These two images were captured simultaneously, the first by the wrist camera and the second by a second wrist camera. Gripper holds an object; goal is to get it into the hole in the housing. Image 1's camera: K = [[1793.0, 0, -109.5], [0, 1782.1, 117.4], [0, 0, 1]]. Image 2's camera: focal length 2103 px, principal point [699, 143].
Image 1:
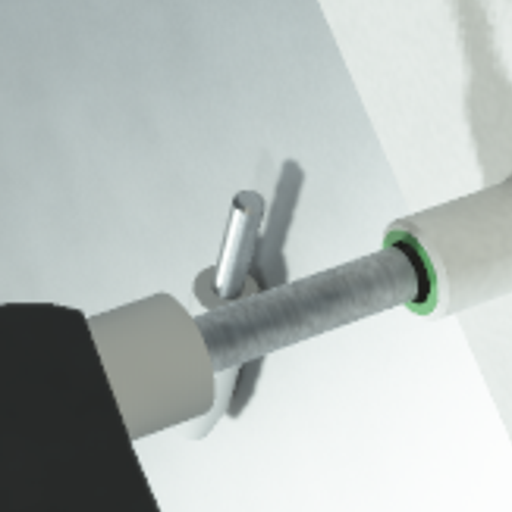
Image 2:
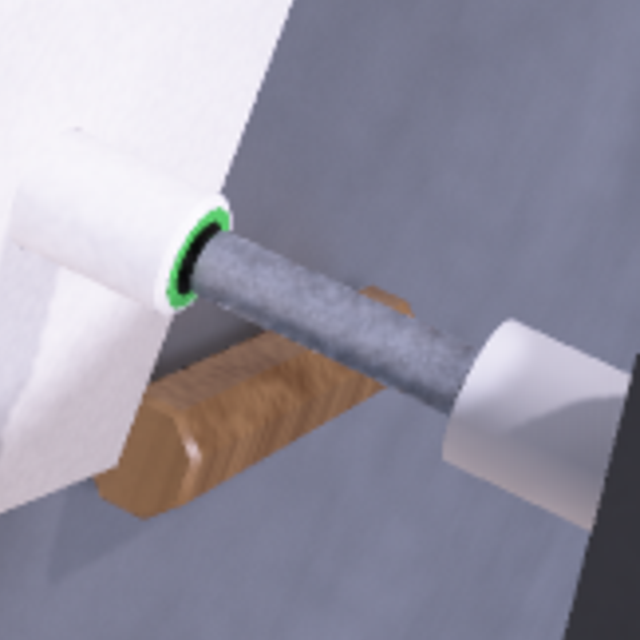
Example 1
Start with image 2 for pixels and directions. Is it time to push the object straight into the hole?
Yes. It's lined up and straight, so push it straight in.
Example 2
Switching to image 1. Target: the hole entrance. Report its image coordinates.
[409, 272]
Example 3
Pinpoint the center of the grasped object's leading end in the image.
[406, 271]
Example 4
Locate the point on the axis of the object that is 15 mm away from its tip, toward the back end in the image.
[219, 339]
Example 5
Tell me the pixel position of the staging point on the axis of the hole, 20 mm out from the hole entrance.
[157, 363]
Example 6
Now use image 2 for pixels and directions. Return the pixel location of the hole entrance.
[198, 258]
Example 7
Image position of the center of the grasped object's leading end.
[201, 257]
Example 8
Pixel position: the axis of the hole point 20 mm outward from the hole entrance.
[508, 406]
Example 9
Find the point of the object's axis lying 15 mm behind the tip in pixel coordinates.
[432, 367]
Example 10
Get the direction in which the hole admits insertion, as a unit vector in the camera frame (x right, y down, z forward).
[-0.90, -0.40, 0.18]
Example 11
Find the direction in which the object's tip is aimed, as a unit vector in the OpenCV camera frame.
[-0.90, -0.40, 0.18]
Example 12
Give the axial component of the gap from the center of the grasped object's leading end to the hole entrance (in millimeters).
0
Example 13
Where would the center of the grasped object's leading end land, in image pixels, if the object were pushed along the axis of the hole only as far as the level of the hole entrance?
[199, 256]
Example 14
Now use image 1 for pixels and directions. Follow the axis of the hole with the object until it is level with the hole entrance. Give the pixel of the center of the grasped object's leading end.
[408, 270]
